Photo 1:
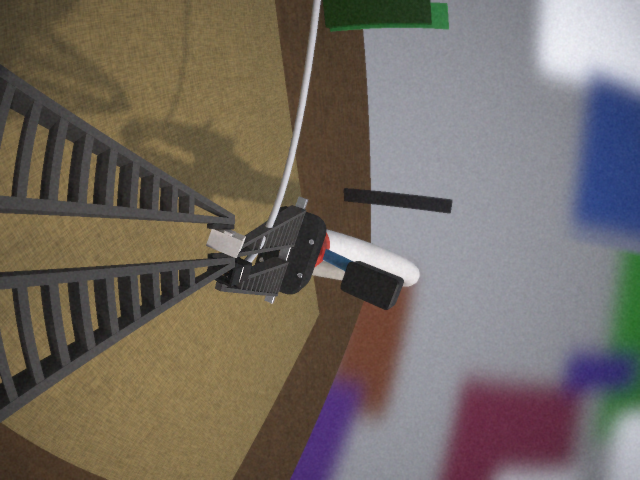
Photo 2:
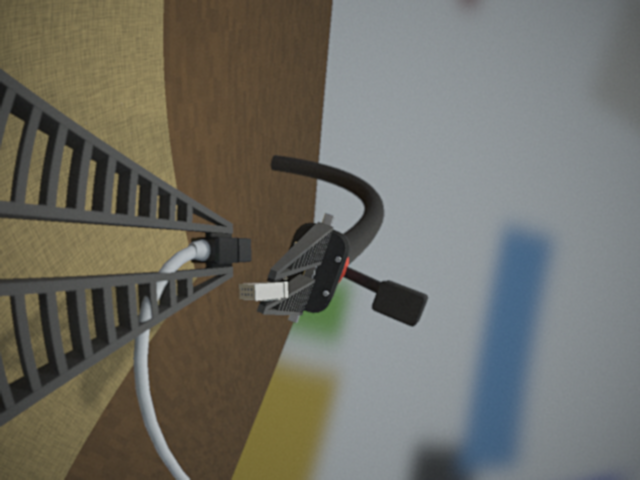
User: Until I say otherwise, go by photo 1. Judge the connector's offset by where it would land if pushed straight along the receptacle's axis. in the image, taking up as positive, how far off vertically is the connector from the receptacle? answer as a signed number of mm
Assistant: +15.8 mm

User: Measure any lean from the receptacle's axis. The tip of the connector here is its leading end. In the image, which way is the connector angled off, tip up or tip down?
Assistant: Tip up

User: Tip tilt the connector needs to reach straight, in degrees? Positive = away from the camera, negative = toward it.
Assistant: -16°

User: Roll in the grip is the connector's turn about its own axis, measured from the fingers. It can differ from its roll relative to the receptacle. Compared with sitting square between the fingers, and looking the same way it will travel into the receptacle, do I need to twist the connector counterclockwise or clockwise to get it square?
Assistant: counterclockwise

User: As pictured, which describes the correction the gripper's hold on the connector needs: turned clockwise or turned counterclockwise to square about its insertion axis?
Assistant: It needs to be turned counterclockwise.

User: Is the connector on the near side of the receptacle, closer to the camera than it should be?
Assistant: Yes

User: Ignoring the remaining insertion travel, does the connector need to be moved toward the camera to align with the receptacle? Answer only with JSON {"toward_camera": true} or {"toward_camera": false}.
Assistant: {"toward_camera": false}

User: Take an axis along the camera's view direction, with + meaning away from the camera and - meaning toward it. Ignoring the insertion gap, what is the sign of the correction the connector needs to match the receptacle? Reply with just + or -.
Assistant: +
